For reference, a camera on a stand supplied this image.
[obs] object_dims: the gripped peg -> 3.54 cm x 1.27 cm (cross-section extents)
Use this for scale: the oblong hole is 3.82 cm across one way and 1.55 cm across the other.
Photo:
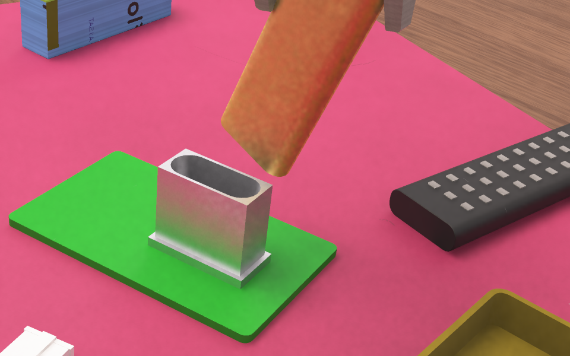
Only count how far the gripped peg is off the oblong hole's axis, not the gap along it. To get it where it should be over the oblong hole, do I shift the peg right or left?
left
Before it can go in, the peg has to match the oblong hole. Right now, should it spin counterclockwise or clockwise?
counterclockwise
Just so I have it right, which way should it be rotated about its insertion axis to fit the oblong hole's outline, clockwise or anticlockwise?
Anticlockwise
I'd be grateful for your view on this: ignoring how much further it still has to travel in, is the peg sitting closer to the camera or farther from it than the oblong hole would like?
farther
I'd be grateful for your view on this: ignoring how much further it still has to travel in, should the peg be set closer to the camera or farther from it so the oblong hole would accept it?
closer
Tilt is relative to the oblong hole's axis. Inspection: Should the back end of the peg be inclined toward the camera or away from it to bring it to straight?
The back end should be inclined 13° away from the camera.
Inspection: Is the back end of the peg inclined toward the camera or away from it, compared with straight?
The back end is inclined 13° toward the camera.
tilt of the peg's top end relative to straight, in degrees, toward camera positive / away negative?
+13°
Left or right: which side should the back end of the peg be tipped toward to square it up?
Left
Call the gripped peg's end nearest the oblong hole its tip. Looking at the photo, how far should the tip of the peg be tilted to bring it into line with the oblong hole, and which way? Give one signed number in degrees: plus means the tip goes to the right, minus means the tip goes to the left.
16°
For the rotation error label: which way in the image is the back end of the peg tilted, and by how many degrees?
Right, 16°
